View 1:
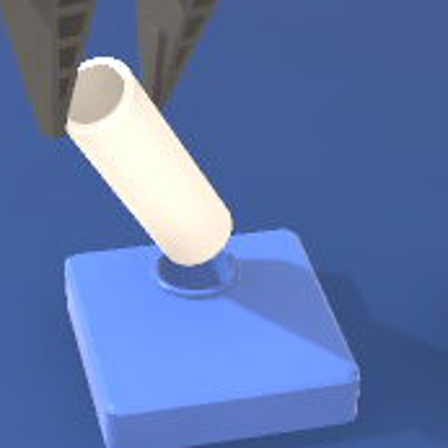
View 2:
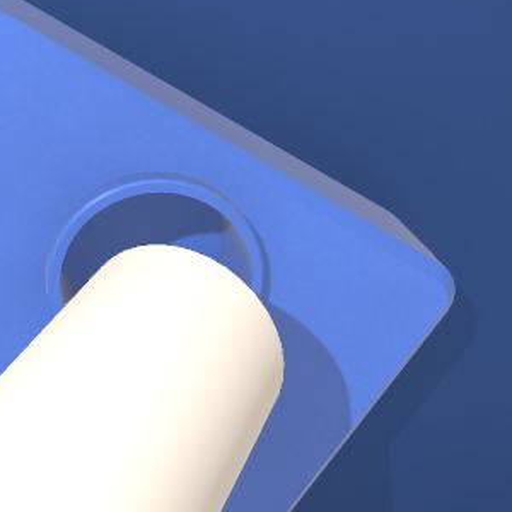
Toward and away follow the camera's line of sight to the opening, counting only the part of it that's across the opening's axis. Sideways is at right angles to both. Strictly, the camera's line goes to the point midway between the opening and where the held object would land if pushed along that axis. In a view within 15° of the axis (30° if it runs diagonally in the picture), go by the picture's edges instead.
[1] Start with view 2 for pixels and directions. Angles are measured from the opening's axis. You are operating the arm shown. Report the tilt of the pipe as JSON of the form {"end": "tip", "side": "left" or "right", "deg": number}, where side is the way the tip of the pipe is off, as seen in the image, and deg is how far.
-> {"end": "tip", "side": "right", "deg": 30}

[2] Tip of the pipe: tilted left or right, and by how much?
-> Right by 30°
